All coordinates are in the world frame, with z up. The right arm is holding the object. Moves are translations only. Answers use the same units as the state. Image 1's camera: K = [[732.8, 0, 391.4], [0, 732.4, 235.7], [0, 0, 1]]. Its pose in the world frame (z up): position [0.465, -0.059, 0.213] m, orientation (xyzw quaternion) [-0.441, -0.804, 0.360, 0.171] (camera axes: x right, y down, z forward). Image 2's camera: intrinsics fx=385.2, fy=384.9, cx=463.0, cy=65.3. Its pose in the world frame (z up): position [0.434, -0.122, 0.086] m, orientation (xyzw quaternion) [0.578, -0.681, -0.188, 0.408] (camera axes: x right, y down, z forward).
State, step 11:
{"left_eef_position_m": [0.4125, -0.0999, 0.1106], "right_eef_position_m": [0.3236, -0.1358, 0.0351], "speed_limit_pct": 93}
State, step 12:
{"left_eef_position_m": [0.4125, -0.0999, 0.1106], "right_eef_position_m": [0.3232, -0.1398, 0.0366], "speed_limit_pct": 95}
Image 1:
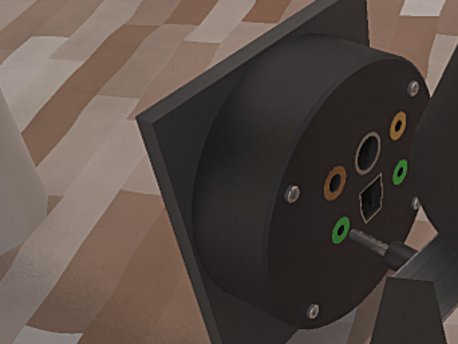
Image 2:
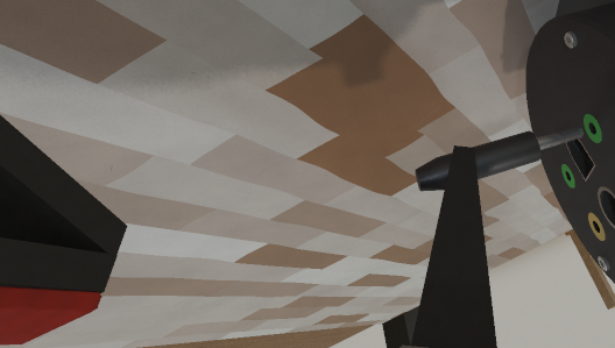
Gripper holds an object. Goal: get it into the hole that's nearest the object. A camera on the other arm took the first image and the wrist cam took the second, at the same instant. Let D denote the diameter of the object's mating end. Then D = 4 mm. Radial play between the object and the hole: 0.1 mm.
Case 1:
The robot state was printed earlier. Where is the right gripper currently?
[0.3232, -0.1398, 0.0366]
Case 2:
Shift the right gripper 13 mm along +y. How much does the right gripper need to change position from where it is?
[0.0000, 0.0130, 0.0000]
